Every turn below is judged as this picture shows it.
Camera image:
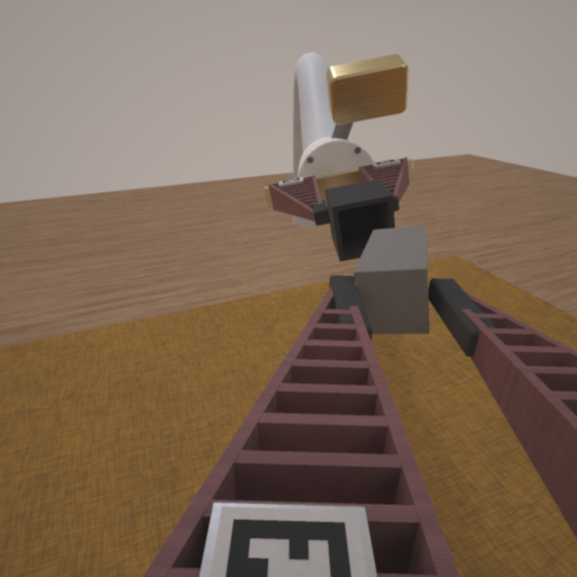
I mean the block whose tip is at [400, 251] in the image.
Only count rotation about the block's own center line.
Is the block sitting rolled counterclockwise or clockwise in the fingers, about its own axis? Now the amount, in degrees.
Counterclockwise, 11 degrees

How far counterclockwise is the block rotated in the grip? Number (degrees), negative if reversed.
+11
